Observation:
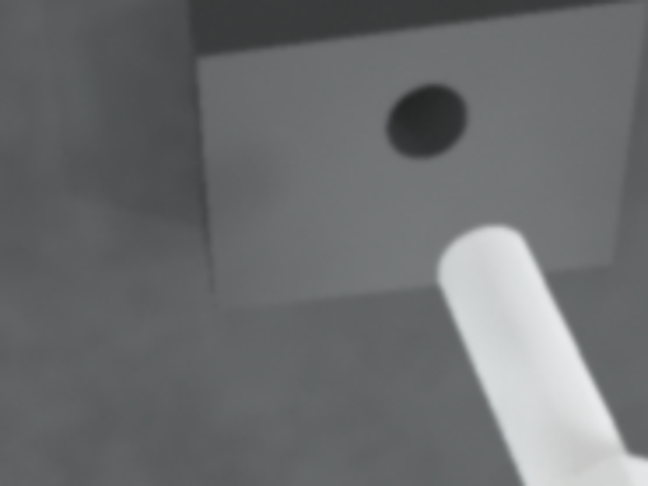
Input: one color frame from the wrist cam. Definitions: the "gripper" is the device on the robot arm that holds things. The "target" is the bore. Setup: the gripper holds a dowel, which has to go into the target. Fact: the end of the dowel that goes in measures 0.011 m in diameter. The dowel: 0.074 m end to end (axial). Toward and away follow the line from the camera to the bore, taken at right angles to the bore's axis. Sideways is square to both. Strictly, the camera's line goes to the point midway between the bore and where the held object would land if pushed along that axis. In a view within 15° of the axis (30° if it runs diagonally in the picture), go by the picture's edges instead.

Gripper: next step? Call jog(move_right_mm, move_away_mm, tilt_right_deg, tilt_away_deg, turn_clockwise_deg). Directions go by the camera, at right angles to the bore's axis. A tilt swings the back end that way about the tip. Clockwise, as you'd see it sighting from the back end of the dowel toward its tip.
jog(-0.7, 1.5, -3, -6, 0)
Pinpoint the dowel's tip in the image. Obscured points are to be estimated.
(480, 261)
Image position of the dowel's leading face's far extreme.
(490, 288)
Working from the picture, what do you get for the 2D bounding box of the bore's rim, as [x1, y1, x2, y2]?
[386, 84, 468, 159]
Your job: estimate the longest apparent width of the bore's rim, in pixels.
86 px
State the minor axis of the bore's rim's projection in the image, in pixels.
71 px
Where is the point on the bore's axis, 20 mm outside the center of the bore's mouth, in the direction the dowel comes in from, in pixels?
(452, 195)
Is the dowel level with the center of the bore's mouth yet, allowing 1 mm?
No
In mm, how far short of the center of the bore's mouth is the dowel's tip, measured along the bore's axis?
38.7 mm
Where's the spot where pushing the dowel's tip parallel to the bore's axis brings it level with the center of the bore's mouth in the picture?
(428, 111)
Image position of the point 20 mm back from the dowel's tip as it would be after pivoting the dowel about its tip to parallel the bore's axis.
(513, 355)
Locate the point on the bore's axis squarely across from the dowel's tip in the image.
(478, 272)
